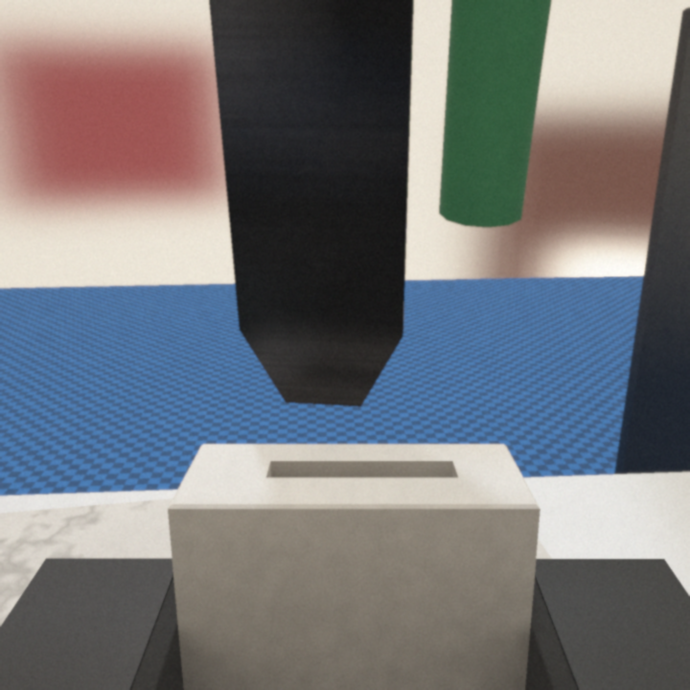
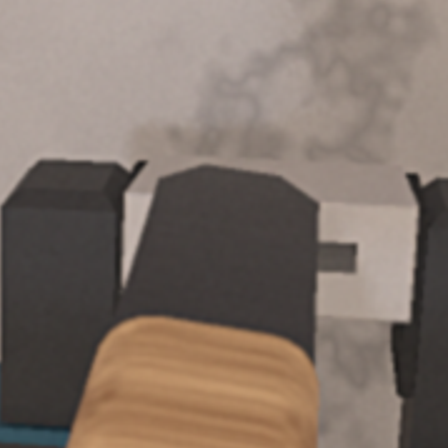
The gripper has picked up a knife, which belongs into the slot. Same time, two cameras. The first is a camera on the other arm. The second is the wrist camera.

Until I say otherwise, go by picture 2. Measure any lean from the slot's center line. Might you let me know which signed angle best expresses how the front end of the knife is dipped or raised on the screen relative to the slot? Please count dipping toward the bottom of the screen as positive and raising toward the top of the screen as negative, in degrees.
-10°
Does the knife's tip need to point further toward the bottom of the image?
Yes
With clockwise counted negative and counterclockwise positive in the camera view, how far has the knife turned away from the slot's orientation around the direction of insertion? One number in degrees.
-6°
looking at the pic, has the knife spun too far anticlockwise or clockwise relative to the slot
clockwise
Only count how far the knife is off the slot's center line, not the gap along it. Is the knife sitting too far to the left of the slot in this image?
Yes
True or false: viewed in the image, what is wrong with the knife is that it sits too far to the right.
False
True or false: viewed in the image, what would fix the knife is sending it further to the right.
True
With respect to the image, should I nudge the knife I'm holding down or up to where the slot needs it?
down
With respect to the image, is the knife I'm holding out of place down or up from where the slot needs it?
up
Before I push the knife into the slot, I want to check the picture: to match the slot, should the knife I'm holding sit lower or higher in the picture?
lower
